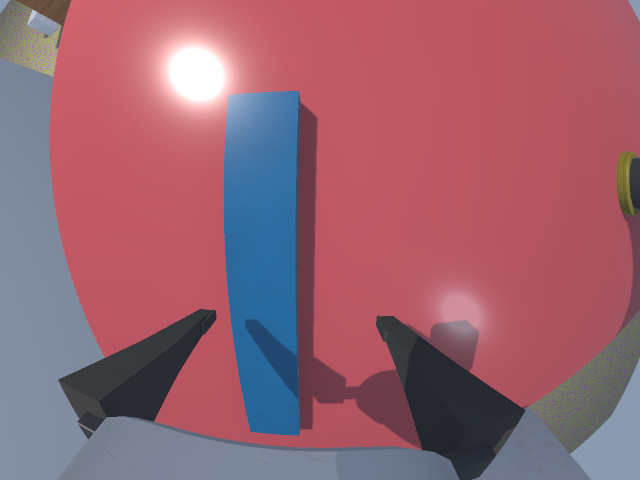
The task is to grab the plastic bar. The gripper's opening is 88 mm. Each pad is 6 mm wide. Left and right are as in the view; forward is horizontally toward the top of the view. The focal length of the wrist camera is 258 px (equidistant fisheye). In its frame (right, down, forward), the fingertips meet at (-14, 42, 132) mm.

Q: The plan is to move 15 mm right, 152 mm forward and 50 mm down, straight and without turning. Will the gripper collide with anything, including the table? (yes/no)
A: yes
